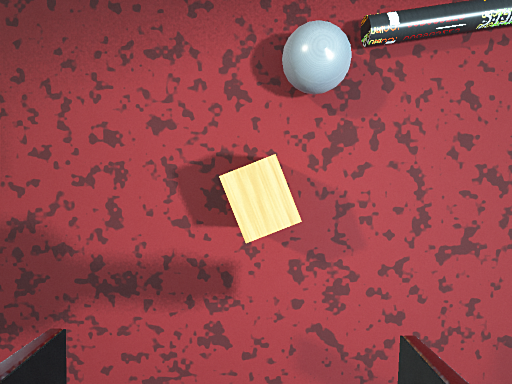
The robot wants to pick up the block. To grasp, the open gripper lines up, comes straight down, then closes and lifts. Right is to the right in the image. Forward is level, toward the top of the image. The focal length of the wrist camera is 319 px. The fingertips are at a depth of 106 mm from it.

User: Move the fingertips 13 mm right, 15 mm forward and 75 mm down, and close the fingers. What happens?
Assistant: The fingers miss it, and close on air.
